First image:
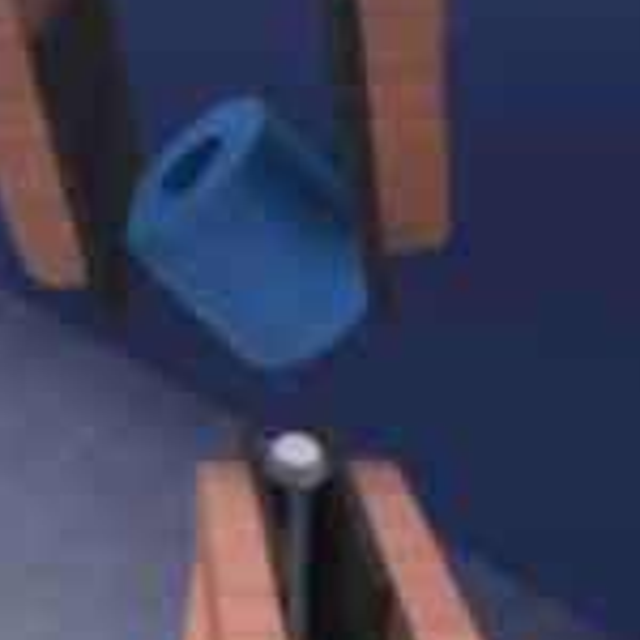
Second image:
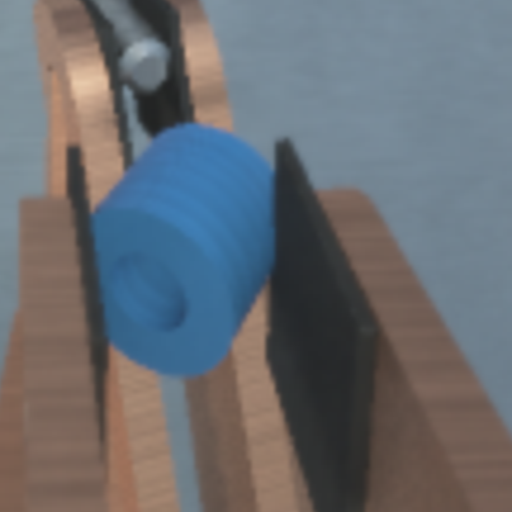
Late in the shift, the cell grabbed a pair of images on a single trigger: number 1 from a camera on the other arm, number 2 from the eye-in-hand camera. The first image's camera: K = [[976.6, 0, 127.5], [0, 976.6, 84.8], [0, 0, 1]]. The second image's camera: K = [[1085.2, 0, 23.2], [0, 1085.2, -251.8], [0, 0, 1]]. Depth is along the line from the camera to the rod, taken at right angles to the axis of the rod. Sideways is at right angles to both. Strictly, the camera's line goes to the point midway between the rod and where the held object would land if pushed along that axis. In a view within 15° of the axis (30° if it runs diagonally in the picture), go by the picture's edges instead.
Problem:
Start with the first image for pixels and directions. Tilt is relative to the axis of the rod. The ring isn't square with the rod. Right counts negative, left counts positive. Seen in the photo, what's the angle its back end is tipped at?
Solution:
43°
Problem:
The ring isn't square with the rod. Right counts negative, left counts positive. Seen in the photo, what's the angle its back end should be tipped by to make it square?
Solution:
-43°
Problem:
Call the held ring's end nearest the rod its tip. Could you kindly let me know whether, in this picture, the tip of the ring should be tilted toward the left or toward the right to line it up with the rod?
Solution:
The tip should be tilted toward the left.
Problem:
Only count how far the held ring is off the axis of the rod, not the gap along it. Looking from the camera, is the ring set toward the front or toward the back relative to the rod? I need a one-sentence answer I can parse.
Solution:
It is set toward the front.
